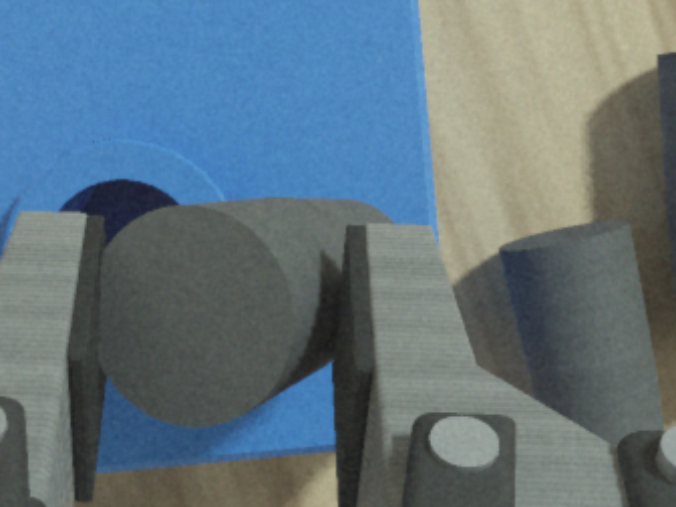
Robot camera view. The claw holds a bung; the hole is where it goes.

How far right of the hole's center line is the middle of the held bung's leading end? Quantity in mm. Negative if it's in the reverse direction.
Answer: 23.1

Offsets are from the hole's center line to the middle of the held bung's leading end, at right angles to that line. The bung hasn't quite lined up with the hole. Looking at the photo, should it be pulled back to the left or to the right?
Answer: It should be pulled back to the left.

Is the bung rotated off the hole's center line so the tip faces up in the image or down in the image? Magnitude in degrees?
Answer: 0 degrees

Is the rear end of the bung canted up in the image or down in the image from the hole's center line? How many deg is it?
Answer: 0 degrees

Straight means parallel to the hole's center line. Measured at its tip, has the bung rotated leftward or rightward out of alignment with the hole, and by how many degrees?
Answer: Rightward, 21°

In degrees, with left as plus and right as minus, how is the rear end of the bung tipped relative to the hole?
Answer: +21°

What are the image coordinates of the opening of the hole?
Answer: [122, 259]

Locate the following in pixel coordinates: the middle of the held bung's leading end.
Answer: [344, 266]

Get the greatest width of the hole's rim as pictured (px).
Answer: 160 px

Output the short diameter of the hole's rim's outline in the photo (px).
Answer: 158 px

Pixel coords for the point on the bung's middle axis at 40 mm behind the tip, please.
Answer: [188, 316]

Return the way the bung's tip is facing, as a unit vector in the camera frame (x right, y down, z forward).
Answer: [0.38, -0.10, 0.92]

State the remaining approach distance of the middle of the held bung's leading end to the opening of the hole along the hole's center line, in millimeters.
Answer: Hard to tell when looking along the axis: about 0 to 17 mm. A look from the side would help.

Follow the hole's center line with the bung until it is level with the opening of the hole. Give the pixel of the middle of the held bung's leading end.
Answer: [338, 257]

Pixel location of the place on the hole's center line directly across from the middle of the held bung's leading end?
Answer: [115, 268]
